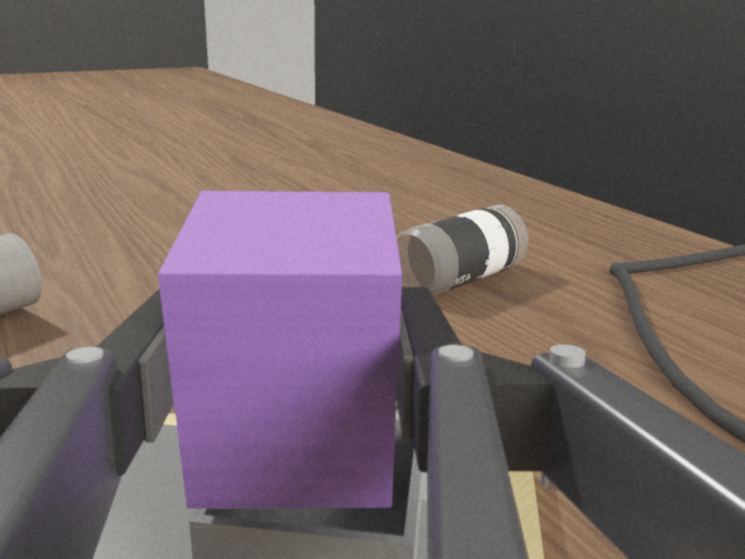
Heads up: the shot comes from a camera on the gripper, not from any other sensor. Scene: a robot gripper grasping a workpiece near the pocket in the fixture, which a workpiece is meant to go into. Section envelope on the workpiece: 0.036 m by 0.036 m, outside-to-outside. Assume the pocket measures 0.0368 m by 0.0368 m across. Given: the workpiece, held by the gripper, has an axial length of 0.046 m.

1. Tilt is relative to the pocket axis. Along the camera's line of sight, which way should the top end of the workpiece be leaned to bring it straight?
Away from the camera

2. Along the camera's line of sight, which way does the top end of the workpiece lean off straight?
Toward the camera

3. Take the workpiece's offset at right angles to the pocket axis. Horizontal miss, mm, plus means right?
-5 mm

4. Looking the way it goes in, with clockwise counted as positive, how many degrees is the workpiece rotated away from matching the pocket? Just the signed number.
-9

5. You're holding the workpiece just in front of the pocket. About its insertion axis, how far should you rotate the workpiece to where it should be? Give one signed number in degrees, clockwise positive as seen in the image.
+9°

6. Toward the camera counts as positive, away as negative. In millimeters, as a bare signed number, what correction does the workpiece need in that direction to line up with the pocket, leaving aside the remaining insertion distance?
-1

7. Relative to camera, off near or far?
Near
